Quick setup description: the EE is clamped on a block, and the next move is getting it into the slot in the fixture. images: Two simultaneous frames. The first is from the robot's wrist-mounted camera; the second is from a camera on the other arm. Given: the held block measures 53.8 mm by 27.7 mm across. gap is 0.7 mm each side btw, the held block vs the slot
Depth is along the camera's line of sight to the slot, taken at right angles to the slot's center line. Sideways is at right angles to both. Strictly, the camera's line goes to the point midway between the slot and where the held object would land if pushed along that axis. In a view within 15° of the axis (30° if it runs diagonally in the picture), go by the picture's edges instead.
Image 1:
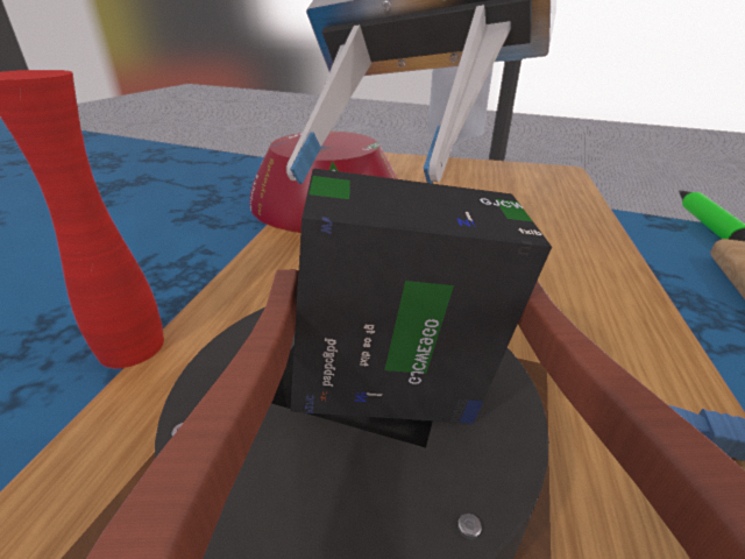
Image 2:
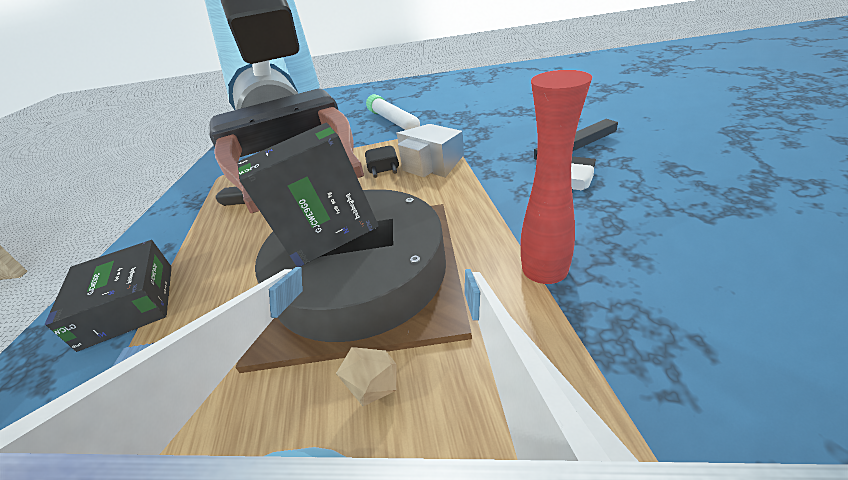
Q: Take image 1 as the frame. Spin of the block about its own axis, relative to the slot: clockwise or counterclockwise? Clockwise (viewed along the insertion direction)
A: Counterclockwise
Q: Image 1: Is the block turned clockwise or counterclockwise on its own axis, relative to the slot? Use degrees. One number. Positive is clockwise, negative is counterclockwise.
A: -21
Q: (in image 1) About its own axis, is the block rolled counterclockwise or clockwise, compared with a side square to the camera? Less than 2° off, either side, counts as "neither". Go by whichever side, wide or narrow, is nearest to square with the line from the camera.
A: Counterclockwise
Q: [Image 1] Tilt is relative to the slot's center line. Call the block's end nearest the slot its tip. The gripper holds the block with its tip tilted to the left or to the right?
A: The tip is tilted to the left.
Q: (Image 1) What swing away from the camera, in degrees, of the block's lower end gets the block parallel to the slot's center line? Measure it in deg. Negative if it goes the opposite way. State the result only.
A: -2
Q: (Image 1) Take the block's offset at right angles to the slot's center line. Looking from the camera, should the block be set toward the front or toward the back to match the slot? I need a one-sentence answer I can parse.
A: It should be set toward the back.
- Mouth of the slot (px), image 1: (352, 387)
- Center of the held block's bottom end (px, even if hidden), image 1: (381, 382)
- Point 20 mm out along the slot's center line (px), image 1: (351, 340)
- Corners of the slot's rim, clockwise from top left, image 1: (296, 341), (444, 376), (426, 448), (254, 398)
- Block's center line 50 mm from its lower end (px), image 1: (412, 246)
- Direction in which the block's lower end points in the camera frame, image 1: [-0.15, 0.82, 0.56]
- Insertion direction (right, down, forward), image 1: [-0.01, 0.84, 0.54]
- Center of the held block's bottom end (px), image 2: (334, 236)
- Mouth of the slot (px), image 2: (350, 238)
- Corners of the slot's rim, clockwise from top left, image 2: (311, 231), (392, 218), (393, 245), (304, 259)
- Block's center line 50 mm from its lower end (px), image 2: (296, 168)
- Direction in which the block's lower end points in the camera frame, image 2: [0.27, 0.74, 0.61]
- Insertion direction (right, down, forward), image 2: [0.13, 0.78, 0.61]
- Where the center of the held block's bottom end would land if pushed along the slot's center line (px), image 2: (336, 241)
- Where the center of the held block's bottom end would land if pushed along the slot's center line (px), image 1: (381, 391)
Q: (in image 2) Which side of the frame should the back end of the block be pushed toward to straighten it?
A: Right
